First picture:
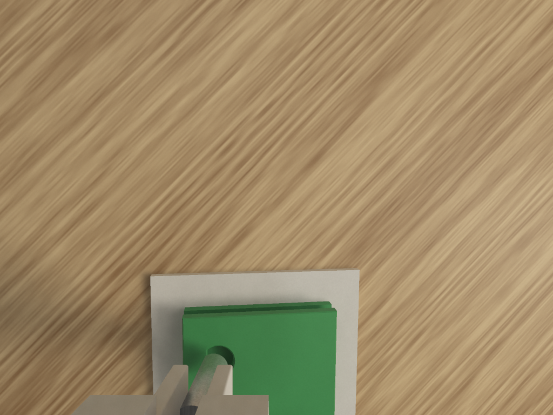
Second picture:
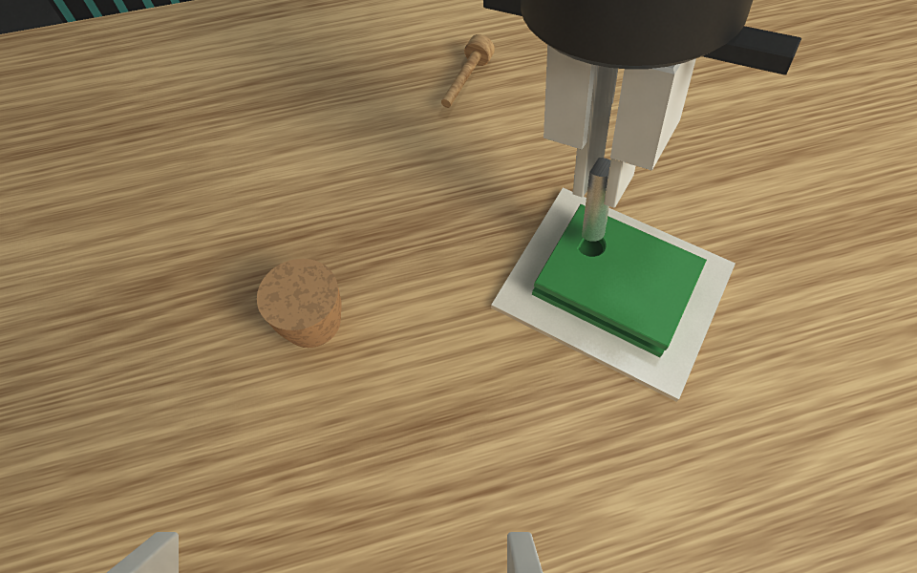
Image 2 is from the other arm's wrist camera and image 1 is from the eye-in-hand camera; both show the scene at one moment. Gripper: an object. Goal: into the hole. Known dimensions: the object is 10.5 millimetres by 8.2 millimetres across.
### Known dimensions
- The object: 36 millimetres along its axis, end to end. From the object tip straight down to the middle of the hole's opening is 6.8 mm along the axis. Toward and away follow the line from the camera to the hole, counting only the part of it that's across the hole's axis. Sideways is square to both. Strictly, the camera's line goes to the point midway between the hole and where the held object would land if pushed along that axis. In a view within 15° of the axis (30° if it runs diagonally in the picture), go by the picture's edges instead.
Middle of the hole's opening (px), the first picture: (217, 361)
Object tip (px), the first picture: (213, 368)
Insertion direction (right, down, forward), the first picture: [-0.14, -0.10, 0.99]
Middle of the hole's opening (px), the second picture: (590, 243)
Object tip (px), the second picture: (592, 231)
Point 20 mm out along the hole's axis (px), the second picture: (600, 217)
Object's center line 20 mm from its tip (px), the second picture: (597, 197)
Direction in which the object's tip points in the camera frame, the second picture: [0.08, 0.60, 0.80]
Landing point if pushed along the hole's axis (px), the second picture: (589, 240)
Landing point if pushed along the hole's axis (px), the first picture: (213, 359)

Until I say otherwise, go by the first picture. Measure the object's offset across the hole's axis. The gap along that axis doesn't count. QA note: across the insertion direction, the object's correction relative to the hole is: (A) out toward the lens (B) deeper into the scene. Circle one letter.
B

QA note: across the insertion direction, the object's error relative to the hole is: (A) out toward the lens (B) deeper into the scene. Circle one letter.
A

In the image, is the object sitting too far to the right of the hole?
No

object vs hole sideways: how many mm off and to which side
1.4 mm, left

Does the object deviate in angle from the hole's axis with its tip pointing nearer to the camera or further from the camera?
Further
